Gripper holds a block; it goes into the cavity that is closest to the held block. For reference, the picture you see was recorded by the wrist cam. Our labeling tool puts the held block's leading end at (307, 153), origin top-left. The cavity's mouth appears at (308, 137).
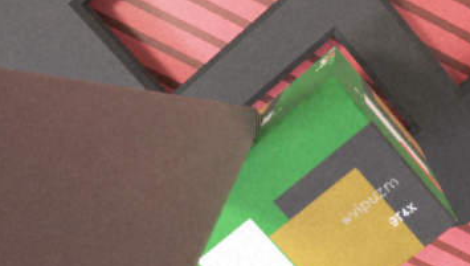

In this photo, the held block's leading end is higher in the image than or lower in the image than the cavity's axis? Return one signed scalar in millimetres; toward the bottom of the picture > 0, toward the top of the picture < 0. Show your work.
Leading end at (307, 153), cavity at (308, 137)
Gap along the axis ≈ 19.6 mm
Pushed straight in, it lands at (310, 137)
Its miss has a component of 0.3 px toward the top of the picture
Scale that way ≈ 3.42 px/mm
Offset = 0.3 / 3.42 = 0.1 mm
Answer: -0.1

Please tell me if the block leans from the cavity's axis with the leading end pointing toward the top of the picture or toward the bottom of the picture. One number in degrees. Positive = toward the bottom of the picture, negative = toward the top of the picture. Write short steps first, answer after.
Leading end at (307, 153)
50 mm back along its center line: (294, 220)
If it were straight, that would be at (293, 219)
The difference has a component of 0.9 px toward the bottom of the picture
At about 5.2 px/mm, that's 0.9 / 5.2 = 0.2 mm
Its tail end leans asin(0.2 / 50) = 0° that way
Answer: 0

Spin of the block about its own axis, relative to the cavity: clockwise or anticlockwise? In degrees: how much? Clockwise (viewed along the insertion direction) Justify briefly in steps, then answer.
Across its leading end, its midline runs from (266, 107) to (346, 199)
Matched to the cavity, that would run from (266, 107) to (346, 199)
So it's rolled about 0°
Answer: 0°

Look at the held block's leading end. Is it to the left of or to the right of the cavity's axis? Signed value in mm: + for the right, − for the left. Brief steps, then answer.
Leading end at (307, 153), cavity at (308, 137)
Gap along the axis ≈ 19.6 mm
Pushed straight in, it lands at (310, 137)
Its miss has a component of 2.1 px to the right
Scale that way ≈ 3.5 px/mm
Offset = 2.1 / 3.5 = 0.6 mm
Answer: 0.6

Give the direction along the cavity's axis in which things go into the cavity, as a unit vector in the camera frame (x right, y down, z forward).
[0.02, -0.23, 0.97]

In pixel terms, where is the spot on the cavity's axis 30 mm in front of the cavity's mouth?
(302, 164)

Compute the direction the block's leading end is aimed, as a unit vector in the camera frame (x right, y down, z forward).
[0.02, -0.23, 0.97]

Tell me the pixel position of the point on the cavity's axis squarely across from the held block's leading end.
(304, 154)
